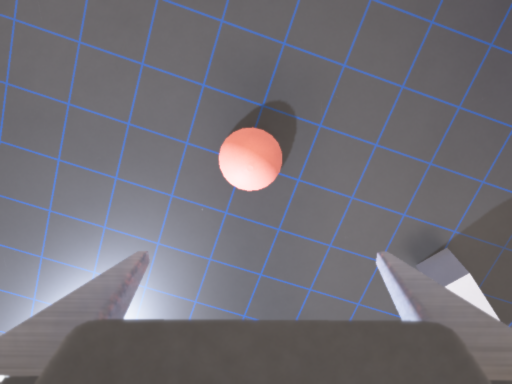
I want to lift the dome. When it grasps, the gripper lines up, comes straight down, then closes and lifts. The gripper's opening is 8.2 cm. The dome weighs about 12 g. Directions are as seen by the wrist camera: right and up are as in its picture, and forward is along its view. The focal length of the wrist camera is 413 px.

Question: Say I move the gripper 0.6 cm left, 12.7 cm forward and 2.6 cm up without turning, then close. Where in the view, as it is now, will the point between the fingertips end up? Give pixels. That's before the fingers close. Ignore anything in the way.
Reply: (250, 188)

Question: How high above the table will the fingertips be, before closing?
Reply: 1.2 cm

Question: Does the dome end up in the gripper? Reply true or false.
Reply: false

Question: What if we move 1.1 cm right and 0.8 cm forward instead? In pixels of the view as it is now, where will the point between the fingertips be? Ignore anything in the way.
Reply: (291, 254)

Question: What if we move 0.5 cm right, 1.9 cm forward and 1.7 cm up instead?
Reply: (273, 207)

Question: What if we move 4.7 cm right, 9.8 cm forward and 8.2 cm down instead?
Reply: (338, 369)

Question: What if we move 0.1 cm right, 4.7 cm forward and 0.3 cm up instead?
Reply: (263, 236)

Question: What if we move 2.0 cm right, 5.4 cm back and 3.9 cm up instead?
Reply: (355, 123)

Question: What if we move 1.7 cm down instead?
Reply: (262, 305)

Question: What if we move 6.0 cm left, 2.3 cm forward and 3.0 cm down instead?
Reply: (118, 320)

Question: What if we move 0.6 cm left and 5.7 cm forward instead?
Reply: (249, 239)
